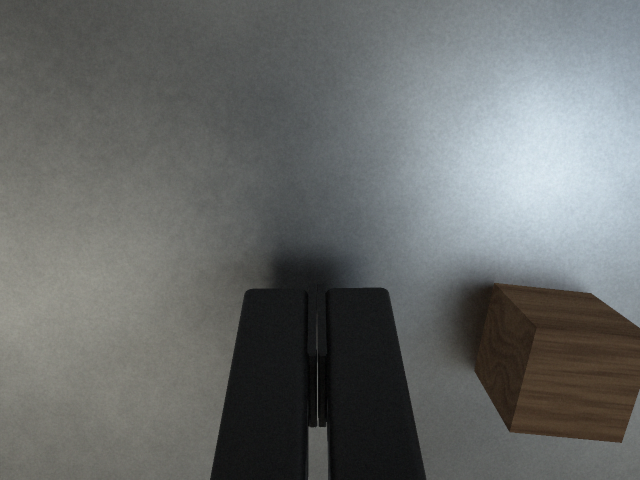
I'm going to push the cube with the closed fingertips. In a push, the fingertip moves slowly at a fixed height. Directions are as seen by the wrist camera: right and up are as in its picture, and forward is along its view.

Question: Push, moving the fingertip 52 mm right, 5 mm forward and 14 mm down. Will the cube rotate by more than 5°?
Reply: Yes.

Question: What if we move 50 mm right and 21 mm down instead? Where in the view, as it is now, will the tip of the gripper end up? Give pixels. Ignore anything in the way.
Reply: (549, 418)

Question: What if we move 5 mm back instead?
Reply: (316, 323)
